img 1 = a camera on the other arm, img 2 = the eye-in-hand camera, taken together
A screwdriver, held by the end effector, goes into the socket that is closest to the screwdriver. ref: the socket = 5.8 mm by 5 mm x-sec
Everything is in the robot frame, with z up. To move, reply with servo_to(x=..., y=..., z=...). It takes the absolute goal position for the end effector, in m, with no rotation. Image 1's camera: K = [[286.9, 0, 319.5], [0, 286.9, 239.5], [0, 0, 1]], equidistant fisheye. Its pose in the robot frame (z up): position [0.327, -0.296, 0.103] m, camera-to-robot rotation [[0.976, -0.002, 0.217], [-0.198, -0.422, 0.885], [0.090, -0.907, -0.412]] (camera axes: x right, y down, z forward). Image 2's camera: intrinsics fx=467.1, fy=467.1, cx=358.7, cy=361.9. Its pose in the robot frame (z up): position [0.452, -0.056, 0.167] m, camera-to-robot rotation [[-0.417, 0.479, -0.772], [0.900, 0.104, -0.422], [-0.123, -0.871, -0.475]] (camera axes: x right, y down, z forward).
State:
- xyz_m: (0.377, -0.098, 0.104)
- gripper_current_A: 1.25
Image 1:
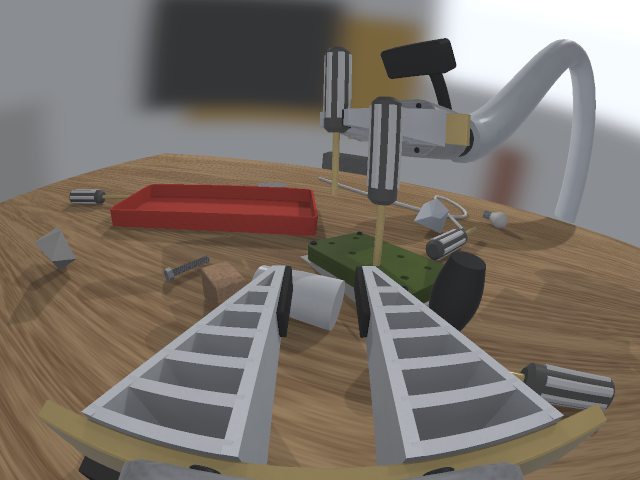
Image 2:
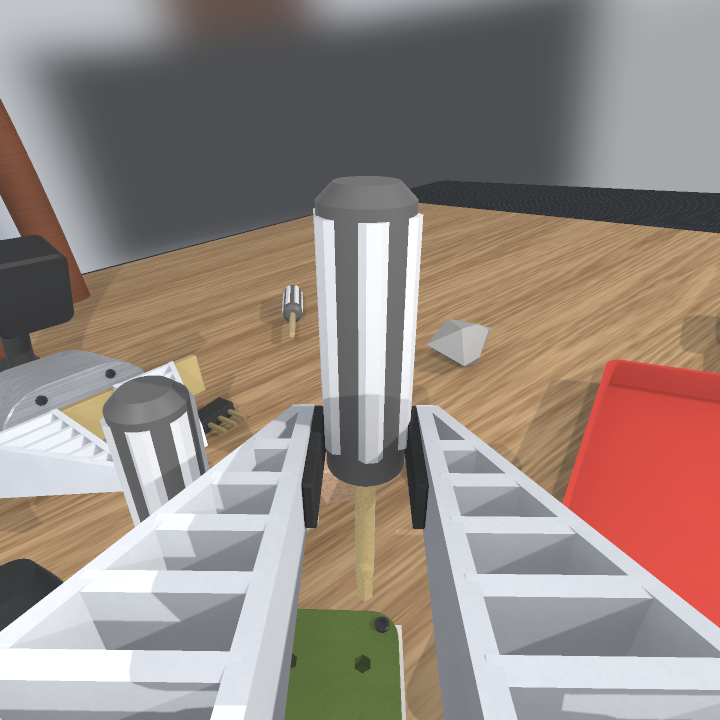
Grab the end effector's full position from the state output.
(0.377, -0.098, 0.104)
